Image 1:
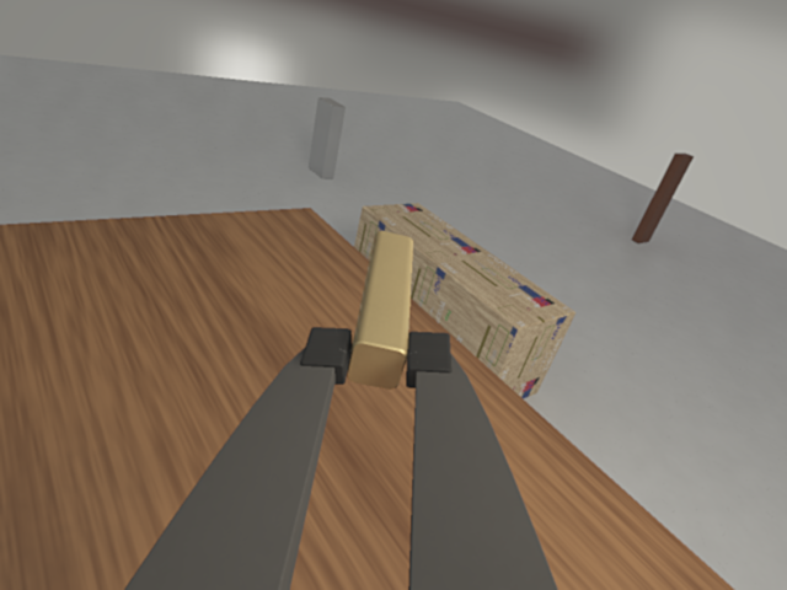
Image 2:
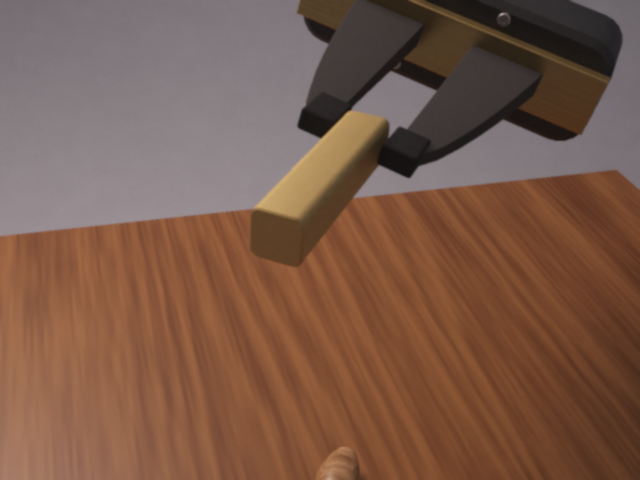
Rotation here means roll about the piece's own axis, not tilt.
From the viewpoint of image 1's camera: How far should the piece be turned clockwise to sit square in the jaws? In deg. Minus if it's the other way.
-12
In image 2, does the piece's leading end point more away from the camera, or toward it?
toward
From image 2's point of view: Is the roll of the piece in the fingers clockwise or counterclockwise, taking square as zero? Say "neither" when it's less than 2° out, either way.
counterclockwise
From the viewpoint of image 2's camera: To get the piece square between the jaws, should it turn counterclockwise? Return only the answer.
no
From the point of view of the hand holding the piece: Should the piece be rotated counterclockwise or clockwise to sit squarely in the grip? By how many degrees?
counterclockwise, 12°
